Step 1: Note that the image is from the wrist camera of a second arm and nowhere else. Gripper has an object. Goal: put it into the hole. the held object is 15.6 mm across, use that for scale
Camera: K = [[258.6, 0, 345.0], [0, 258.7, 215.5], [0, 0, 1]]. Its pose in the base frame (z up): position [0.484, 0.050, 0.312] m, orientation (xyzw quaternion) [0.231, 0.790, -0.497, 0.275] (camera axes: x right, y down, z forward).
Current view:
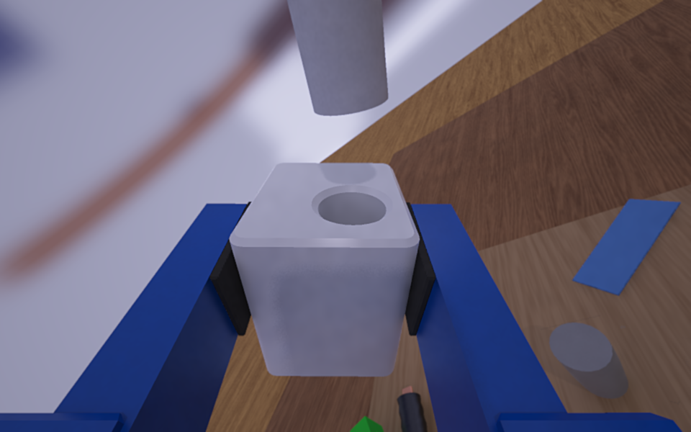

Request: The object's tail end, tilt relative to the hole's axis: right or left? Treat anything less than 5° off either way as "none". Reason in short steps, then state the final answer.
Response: Tip at (350,103)
10 mm back along its center line: (341,46)
If it were straight, that would be at (351,45)
The difference has a component of 9.6 px left
At about 5.4 px/mm, that's 9.6 / 5.4 = 1.8 mm
Its tail end leans asin(1.8 / 10) = 10° that way, so its tip points right
So: Left
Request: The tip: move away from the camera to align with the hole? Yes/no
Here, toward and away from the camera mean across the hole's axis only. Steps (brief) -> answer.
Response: Tip at (350,103), hole at (352,202)
Gap along the axis ≈ 22.2 mm
Pushed straight in, it lands at (349,197)
Its miss has a component of 4.5 px away from the camera
Scale that way ≈ 1.93 px/mm
Offset = 4.5 / 1.93 = 2.3 mm
So: No
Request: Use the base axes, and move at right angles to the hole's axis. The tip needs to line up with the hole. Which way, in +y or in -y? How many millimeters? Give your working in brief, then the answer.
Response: Move right ≈ 0.8 mm, along [-0.73, 0.12, -0.67]
Move away from the camera ≈ -2.3 mm, along [-0.19, -0.98, 0.03]
y: 0.8 × 0.12 + -2.3 × -0.98 = 2.4 mm
So: +y, 2.4 mm
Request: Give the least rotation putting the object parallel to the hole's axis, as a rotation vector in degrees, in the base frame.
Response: [2, -11, 4]
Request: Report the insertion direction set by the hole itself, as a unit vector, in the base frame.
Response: [0.65, -0.15, -0.74]
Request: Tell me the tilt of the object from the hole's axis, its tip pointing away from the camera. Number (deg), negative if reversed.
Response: +5
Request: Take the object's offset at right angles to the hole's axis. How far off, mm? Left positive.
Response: 0.8 mm
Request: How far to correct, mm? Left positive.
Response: -0.8 mm
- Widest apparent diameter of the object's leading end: 76 px
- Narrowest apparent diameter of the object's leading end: 19 px
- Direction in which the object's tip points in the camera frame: [0.17, 0.79, 0.59]
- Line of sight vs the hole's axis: 61°
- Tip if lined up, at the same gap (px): (354,105)
